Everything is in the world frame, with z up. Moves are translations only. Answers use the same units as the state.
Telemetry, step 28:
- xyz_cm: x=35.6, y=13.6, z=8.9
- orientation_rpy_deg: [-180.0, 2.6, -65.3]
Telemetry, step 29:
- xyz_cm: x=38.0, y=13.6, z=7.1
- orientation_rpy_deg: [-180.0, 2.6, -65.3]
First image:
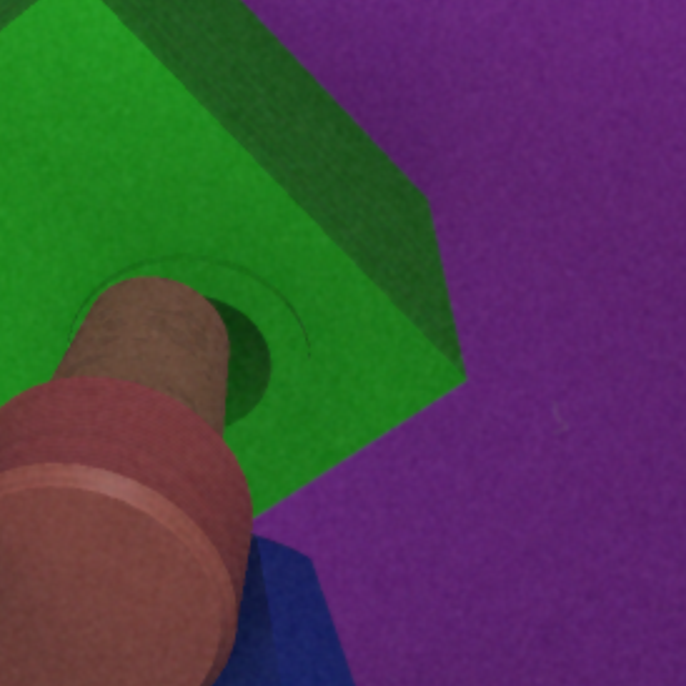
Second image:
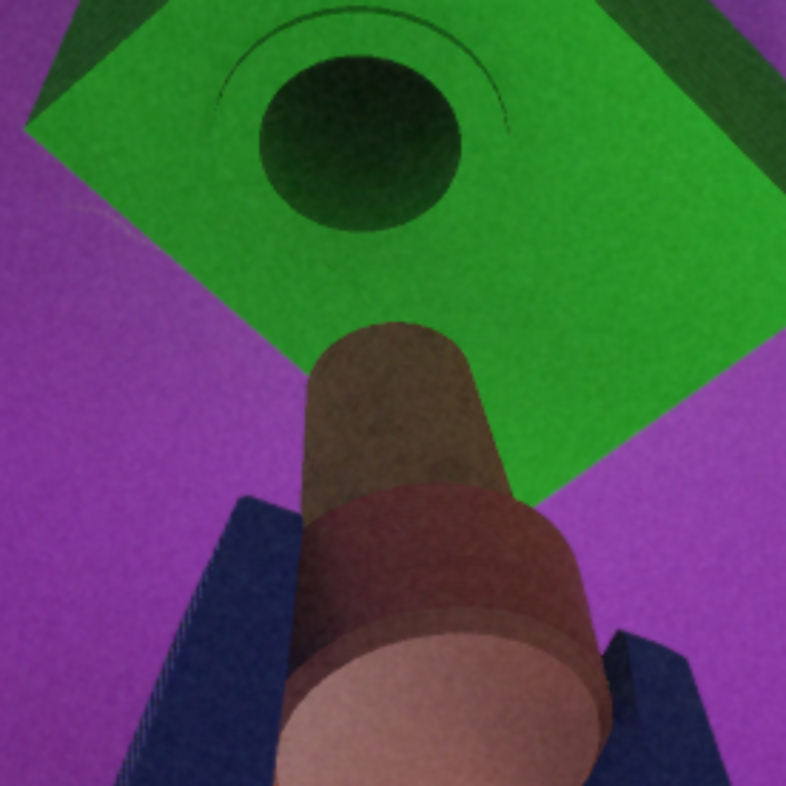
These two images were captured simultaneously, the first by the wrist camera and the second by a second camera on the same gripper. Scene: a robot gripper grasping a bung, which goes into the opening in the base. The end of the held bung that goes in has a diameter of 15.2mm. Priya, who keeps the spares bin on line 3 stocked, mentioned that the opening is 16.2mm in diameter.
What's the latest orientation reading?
[-180.0, 2.6, -65.3]
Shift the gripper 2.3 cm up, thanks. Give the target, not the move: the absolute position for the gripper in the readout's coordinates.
x=38.0, y=13.6, z=9.4
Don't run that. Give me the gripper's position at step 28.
x=35.6, y=13.6, z=8.9
